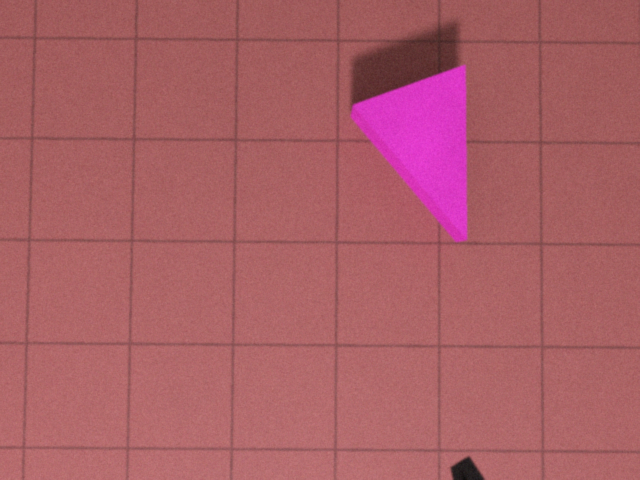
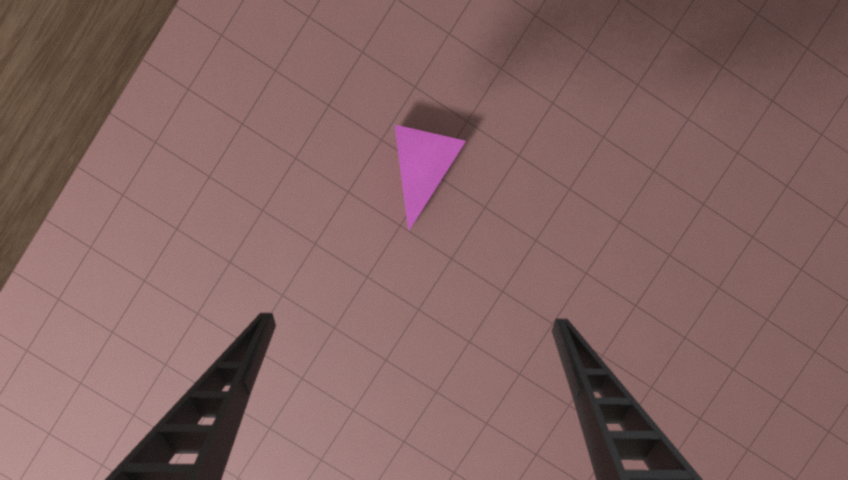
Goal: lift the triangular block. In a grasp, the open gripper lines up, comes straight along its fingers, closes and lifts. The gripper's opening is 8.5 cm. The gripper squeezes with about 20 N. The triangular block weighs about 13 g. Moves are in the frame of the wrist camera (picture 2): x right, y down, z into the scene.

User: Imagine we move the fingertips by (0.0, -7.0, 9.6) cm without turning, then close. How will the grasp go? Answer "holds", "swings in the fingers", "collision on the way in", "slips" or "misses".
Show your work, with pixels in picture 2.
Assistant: Open fingertips: (341, 155) and (497, 159)
Their height above the table: 0.3 cm
Way in: clear.
The fingers overlap it by 1.7 cm from their tips.
Width at the pads: 3.0 cm
Once gripped, the pads press on it about 20° from head-on.
Weight: about 13 g
Center of mass: (422, 167)
The pads can hold that.
Answer: holds

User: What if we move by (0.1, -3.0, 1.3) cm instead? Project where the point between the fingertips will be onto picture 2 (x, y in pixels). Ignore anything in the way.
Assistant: (419, 226)

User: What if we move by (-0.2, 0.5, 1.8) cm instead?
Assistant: (410, 324)

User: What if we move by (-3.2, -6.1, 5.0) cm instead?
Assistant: (344, 155)

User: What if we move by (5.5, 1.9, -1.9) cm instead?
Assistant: (628, 410)
